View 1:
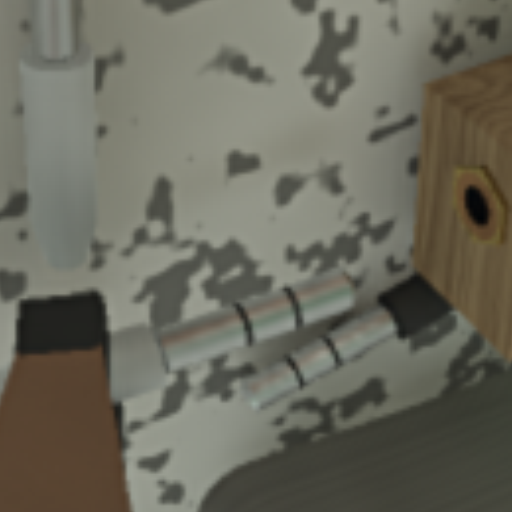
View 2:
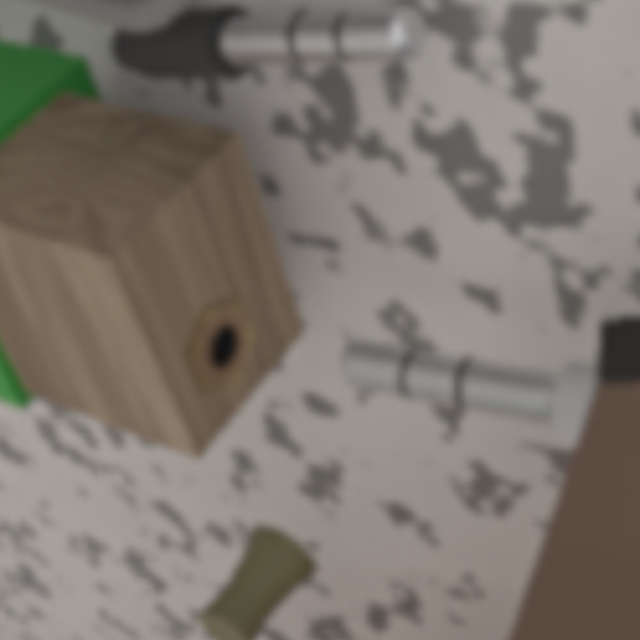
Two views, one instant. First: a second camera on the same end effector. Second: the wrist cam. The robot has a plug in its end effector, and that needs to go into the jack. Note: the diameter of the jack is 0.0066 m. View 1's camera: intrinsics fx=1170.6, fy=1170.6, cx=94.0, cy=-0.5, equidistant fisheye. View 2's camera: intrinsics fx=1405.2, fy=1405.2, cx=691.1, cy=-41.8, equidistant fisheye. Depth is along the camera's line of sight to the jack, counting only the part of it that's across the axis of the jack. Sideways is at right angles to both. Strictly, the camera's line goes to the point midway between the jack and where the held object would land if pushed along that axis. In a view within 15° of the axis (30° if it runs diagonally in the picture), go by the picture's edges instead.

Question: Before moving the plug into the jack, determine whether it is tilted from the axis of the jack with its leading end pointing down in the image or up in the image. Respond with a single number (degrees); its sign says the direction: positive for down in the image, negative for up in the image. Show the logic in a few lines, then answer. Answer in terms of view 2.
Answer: Leading end at x=349, y=361
30 mm back along its center line: x=568, y=400
If it were straight, that would be at x=564, y=417
The difference has a component of 17.7 px up in the image
At about 8.49 px/mm, that's 17.7 / 8.49 = 2.1 mm
Its back end leans asin(2.1 / 30) = 4° that way, so its leading end points down in the image
So: 4
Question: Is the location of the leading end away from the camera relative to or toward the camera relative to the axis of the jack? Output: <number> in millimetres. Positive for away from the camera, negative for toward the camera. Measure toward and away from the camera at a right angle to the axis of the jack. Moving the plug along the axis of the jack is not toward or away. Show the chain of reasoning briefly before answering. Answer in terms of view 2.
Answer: View 2: leading end at x=349, y=361, jack at x=224, y=346
View 1: leading end at x=348, y=286, jack at x=476, y=206
Let g be the gap along the axis, d the offset away from view 2's camera, and s the offset downward in view 2
s ≈ -2.9 mm
In view 2 it looks 15.6 mm out along the axis: 0.8 g + 0.6 d + 0.01 s = 15.6
In view 1 it looks 4.1 mm across the axis (down is positive): -0.99 d + 0.12 s = 4.1
Solving: g = 22.9 mm, d = -4.5 mm
So: -4.5
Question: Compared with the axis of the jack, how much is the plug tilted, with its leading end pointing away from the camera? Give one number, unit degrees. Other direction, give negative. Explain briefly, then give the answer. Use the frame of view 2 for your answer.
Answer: If it were straight, the plug would be seen about 58° from end-on
It's seen about 59° from end-on
Its back end leans 59 - 58 = 1° away from the camera, so its leading end points toward the camera
So: -1
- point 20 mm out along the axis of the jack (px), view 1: x=365, y=250
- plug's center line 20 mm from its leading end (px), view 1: x=221, y=331
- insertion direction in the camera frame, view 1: [0.93, -0.24, 0.28]
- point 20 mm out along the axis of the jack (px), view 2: x=343, y=383
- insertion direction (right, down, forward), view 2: [-0.93, -0.09, 0.36]
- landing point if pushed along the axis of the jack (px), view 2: x=210, y=320
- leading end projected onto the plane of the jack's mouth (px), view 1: x=475, y=235
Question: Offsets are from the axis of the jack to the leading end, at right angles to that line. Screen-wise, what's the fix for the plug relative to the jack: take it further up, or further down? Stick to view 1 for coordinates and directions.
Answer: Take it further up on the screen.
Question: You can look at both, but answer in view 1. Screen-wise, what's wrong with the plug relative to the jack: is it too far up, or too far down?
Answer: It's too far down on the screen.
